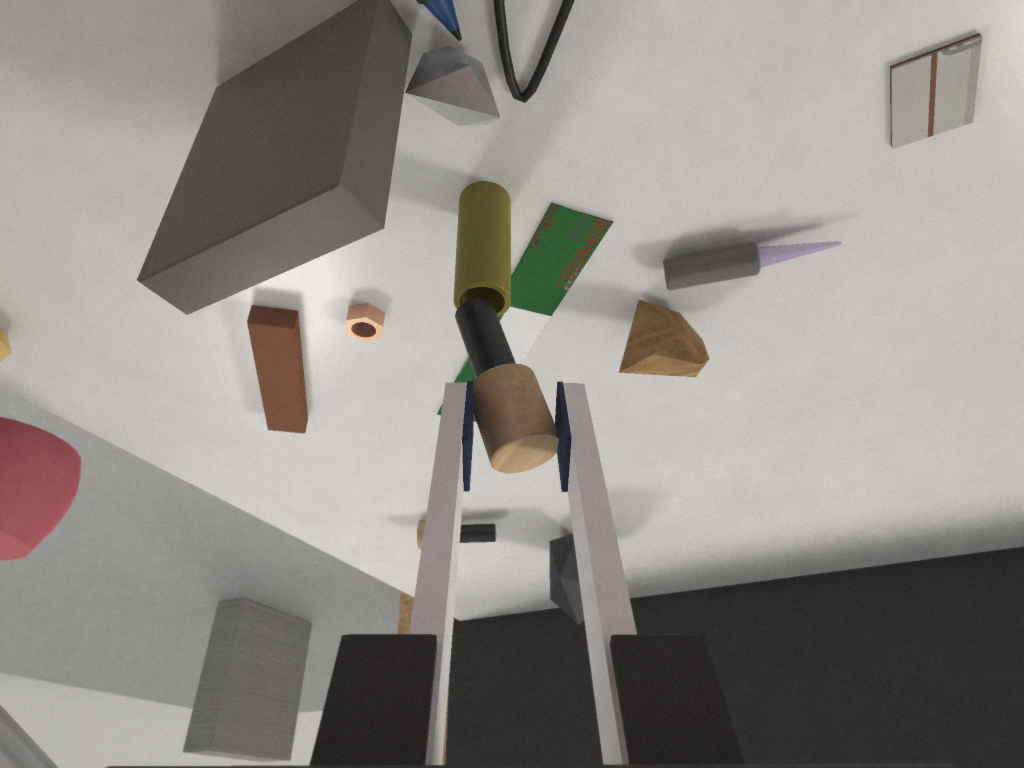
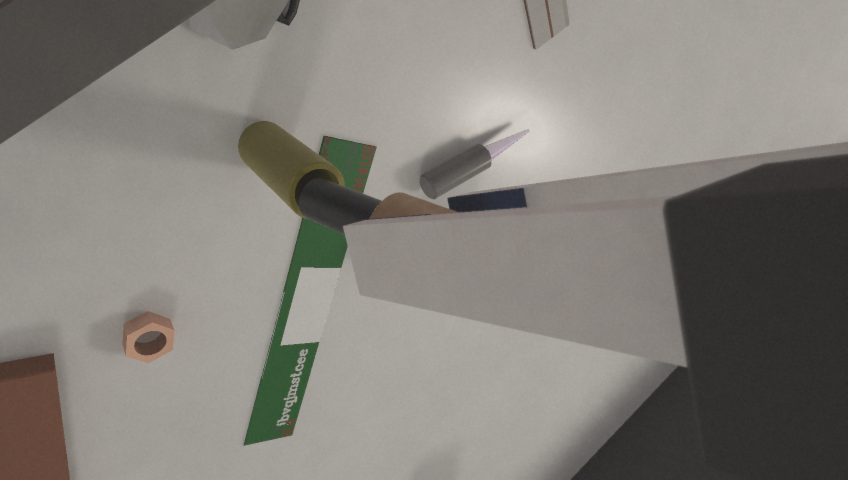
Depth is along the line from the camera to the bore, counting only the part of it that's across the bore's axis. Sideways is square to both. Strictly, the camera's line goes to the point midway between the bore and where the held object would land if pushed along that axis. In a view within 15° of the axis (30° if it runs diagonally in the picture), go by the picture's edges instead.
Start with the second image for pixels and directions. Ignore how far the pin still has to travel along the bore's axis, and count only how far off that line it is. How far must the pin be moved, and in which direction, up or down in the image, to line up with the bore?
2.2 mm up

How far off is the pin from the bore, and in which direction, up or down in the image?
2.2 mm down

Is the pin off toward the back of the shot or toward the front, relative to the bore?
Toward the front

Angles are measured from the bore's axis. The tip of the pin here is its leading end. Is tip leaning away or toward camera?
toward

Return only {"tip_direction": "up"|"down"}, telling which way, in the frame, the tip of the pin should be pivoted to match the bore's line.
{"tip_direction": "up"}

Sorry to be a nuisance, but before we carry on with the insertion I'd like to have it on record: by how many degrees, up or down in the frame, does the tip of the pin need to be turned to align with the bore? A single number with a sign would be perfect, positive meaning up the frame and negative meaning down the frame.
+13°

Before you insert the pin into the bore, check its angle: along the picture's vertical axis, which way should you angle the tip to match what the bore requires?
Up
